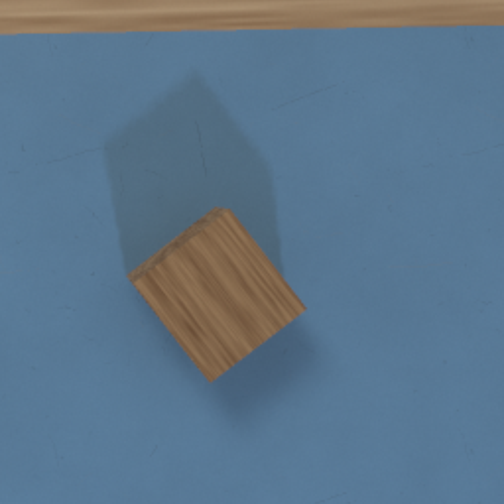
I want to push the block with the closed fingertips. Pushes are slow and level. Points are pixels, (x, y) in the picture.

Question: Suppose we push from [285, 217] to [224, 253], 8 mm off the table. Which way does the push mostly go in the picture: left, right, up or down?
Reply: left

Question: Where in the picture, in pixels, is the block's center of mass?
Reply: [212, 291]

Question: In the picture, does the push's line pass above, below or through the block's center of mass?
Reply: Above it

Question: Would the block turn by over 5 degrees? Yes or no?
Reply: Yes
